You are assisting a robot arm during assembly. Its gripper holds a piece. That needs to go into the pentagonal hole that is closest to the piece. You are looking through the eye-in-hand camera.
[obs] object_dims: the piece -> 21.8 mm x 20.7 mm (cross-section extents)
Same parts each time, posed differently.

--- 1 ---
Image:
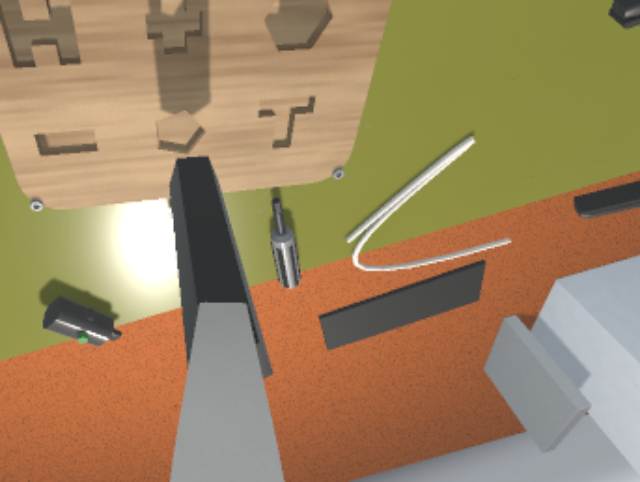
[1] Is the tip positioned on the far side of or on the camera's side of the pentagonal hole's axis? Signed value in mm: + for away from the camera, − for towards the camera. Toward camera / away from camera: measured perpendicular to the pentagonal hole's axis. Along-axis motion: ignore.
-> 8.7
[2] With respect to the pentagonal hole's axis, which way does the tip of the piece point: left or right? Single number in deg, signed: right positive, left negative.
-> 2
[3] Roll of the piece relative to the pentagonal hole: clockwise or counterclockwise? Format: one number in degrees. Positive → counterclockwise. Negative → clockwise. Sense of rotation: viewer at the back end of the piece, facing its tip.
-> -17
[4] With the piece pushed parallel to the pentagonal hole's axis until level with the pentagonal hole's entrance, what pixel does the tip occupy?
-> x=186, y=147

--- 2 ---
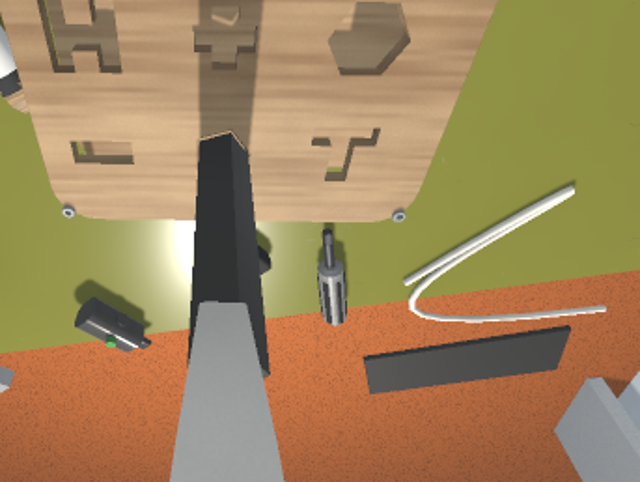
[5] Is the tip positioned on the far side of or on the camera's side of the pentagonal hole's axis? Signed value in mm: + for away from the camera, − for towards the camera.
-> 0.0
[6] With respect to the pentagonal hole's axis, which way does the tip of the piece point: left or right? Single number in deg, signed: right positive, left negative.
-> 0
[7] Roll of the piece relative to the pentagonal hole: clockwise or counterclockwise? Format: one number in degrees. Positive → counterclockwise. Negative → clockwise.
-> 0
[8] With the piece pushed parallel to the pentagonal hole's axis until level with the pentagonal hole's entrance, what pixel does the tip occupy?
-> x=221, y=154

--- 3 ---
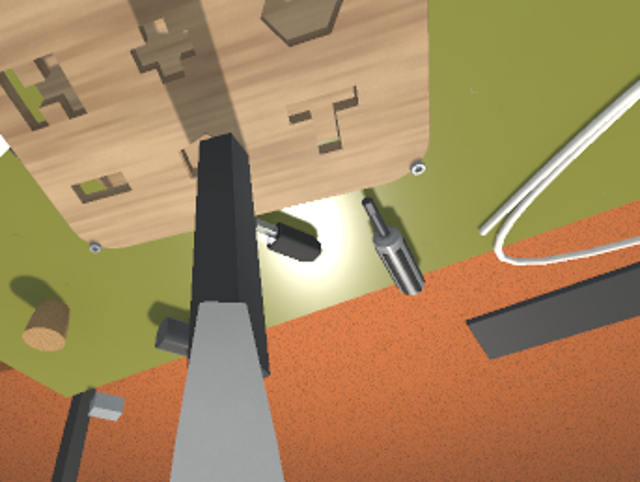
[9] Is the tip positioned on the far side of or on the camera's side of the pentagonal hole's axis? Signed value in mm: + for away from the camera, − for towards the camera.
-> -2.0
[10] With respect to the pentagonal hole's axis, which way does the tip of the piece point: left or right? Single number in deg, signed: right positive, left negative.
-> 0
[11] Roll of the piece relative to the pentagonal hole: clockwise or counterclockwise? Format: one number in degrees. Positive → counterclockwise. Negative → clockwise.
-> -19
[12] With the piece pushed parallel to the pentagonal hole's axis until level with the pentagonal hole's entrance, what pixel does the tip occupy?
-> x=221, y=154

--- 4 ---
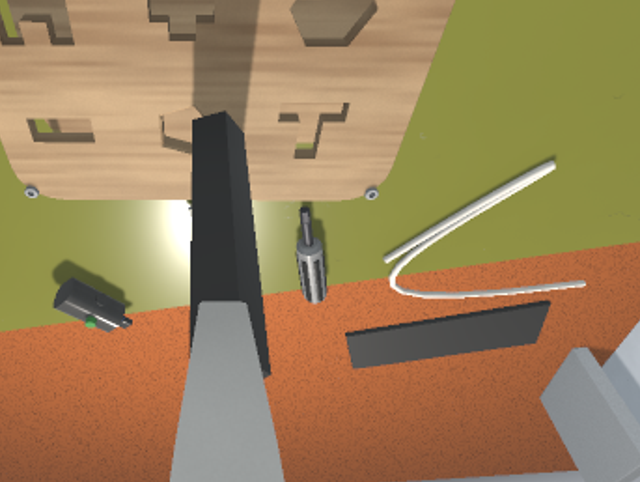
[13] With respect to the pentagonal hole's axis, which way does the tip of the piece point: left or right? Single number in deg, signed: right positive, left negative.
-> -1
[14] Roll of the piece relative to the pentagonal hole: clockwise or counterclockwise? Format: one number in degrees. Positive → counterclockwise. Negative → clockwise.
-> 0
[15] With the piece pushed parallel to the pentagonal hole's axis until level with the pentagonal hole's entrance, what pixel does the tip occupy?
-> x=215, y=132

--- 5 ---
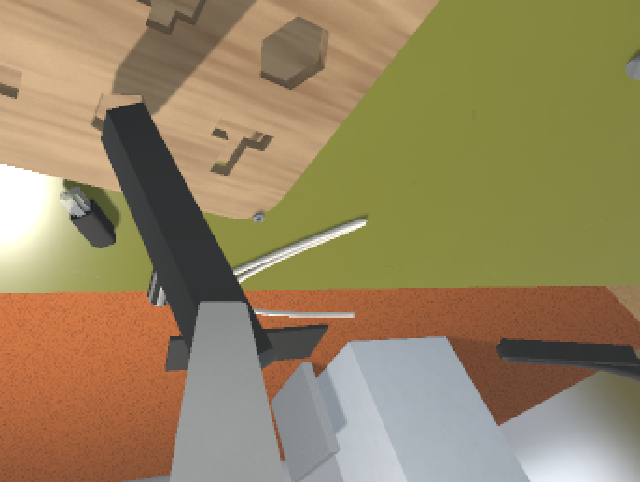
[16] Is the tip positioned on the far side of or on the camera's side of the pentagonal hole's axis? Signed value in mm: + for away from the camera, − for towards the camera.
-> -1.3
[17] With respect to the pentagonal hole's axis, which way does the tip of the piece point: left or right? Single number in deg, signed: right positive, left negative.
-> -15
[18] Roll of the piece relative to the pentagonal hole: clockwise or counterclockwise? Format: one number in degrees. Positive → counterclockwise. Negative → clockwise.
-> 8
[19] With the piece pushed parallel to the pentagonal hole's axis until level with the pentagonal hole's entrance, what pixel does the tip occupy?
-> x=126, y=114
